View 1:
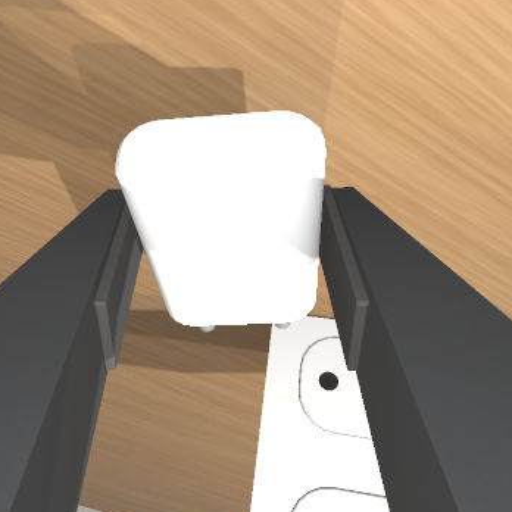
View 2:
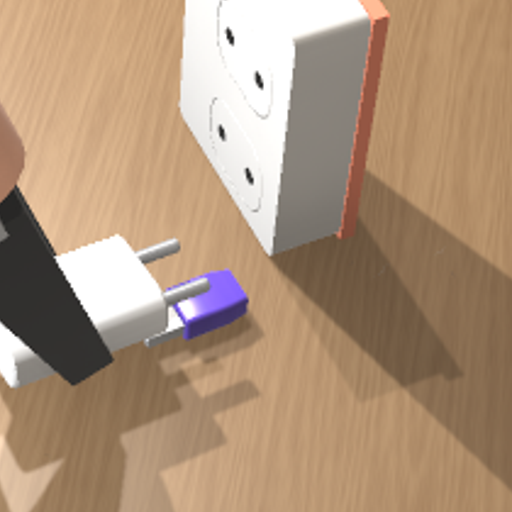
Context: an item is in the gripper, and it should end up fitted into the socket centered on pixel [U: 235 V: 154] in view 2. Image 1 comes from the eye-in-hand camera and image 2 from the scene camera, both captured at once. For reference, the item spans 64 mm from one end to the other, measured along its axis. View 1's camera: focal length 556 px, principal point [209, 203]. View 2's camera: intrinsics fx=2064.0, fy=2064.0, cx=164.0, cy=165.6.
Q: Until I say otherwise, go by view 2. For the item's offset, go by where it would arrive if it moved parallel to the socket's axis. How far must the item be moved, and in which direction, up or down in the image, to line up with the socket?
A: 26.8 mm up
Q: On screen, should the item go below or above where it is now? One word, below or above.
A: above
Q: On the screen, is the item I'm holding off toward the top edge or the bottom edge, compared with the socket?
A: bottom
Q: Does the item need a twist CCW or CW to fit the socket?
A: It needs a 9° twist CW.
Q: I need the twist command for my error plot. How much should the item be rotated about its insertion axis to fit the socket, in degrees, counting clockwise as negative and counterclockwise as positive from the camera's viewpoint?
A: -9°
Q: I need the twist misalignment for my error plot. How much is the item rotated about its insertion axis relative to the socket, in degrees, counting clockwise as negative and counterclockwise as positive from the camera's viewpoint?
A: 9°
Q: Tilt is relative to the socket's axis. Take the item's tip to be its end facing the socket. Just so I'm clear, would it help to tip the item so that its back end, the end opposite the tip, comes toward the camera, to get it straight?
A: No
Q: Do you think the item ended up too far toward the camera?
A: Yes
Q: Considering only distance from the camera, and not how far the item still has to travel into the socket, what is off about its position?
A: It is too close to the camera
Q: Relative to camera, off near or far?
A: Near
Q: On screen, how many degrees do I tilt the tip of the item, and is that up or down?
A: 2°, down
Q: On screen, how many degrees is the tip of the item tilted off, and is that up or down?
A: 2°, up
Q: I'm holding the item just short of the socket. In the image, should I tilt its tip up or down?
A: Down
